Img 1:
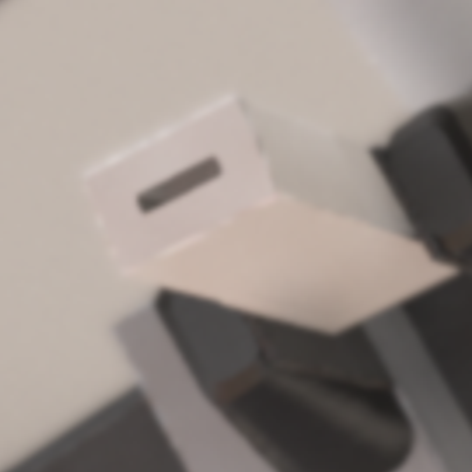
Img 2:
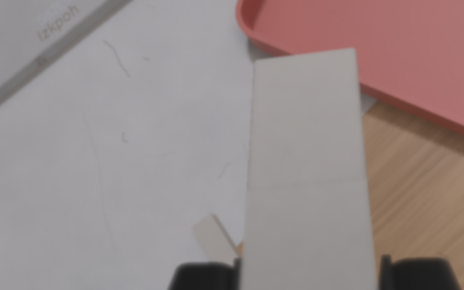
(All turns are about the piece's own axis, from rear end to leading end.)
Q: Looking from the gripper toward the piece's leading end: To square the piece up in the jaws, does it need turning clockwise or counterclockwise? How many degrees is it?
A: 7 deg clockwise
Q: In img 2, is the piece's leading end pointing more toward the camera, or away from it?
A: Away
